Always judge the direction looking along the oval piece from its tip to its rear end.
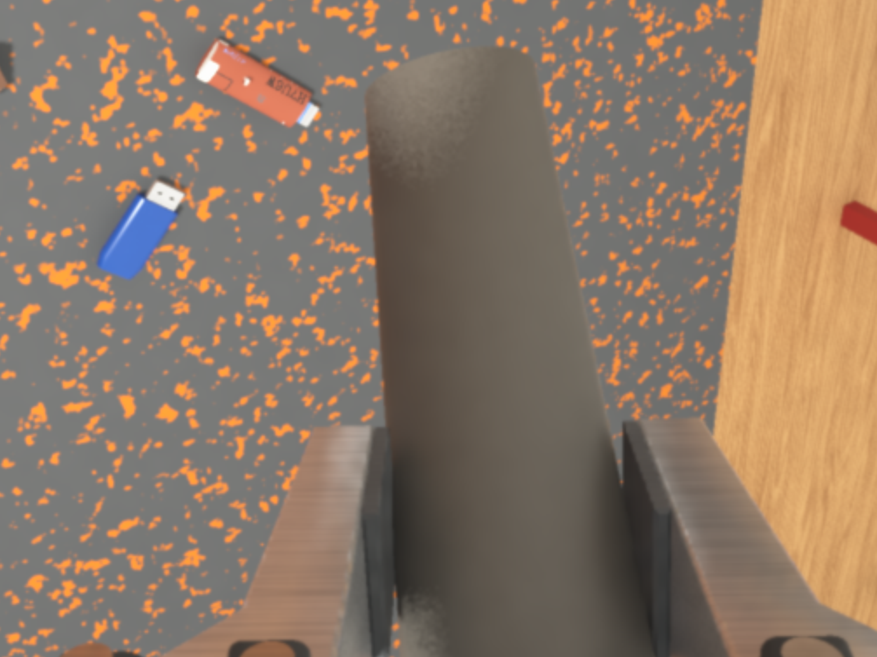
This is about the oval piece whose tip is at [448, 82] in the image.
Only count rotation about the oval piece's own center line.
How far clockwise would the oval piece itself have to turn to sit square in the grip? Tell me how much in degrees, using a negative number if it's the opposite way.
-11
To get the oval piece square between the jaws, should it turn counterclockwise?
yes
